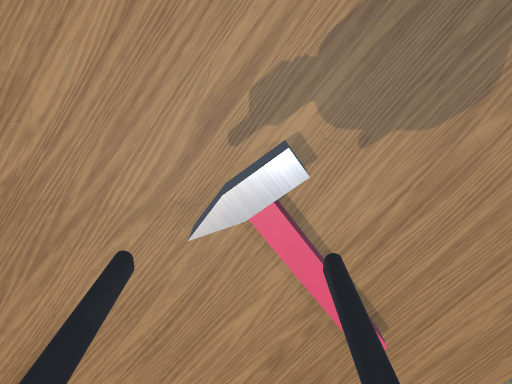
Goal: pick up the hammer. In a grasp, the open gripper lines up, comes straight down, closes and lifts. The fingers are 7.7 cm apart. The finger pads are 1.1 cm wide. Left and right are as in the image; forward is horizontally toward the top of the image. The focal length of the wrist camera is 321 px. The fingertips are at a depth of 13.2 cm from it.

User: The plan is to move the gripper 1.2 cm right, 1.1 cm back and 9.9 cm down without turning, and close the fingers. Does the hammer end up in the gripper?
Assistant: Yes.

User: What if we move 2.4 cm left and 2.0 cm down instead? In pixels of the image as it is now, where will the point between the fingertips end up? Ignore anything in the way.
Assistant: (180, 238)

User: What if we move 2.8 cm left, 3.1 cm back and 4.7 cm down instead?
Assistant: (187, 263)
